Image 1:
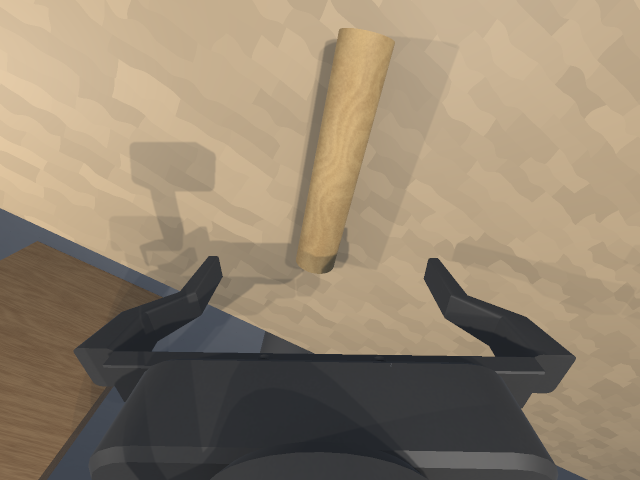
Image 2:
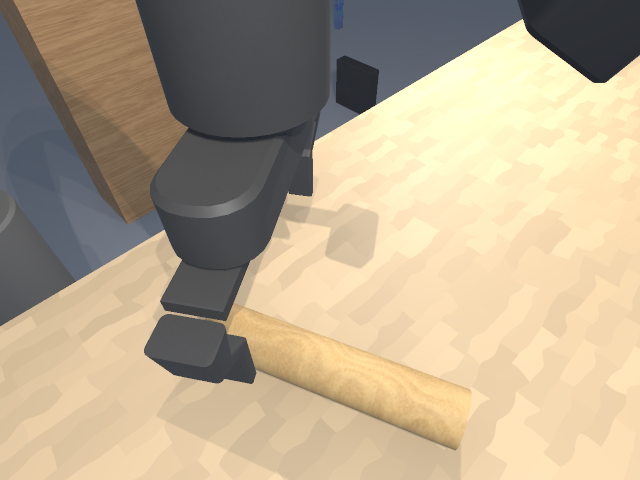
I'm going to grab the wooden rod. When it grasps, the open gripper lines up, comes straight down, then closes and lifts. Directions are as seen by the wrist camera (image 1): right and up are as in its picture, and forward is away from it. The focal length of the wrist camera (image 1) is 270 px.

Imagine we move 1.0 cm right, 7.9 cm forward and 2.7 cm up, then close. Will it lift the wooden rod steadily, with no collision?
Yes

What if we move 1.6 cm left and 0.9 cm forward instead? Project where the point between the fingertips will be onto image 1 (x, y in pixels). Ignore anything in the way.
(294, 267)

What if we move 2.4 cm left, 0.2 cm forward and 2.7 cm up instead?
(278, 218)

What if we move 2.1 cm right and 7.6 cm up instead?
(362, 125)

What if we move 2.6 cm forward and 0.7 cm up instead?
(322, 252)
